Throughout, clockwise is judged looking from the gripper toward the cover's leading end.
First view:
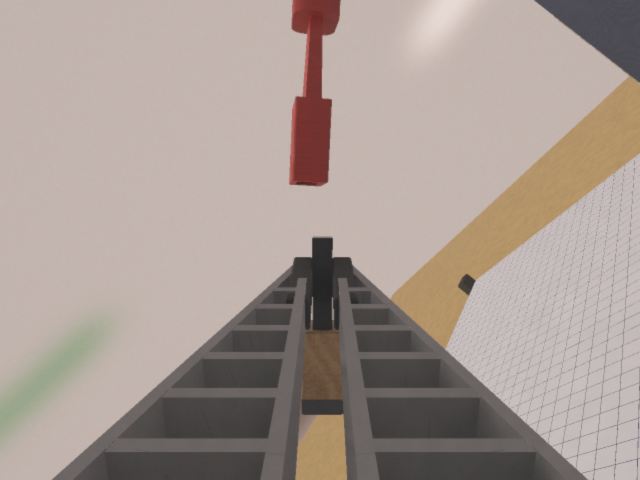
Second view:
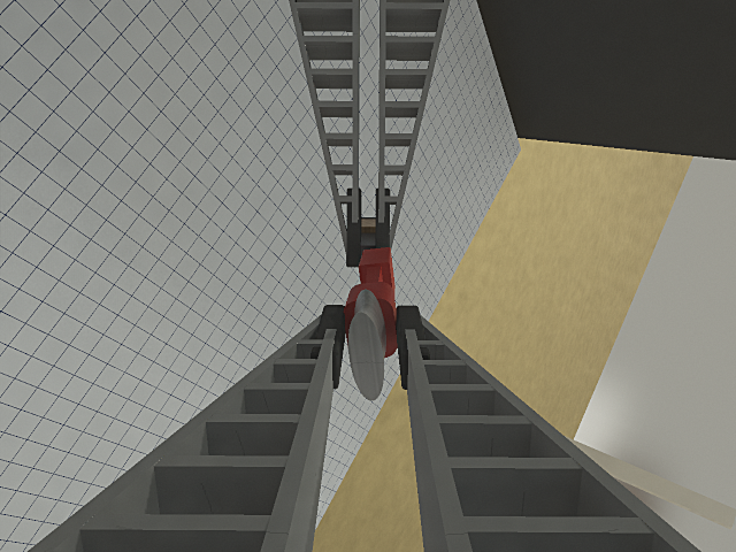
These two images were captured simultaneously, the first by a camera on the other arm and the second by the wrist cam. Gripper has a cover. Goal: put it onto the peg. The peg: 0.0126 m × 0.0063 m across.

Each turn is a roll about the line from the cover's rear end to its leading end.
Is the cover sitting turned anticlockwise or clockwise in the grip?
anticlockwise
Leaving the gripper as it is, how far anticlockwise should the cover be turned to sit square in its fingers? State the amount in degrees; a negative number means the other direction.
-7
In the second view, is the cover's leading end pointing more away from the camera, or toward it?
away
